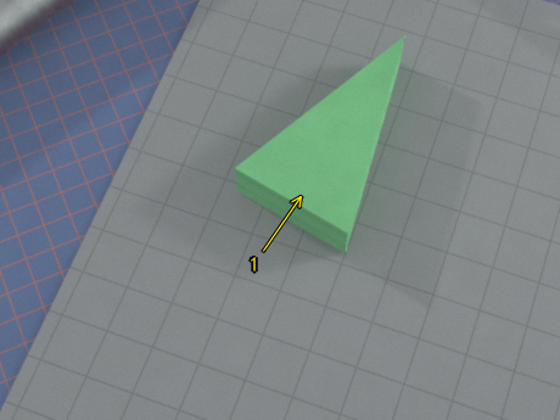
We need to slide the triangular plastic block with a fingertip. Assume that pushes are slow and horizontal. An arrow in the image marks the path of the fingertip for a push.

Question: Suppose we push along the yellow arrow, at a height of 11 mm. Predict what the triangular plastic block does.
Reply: It slides along with almost no turn.
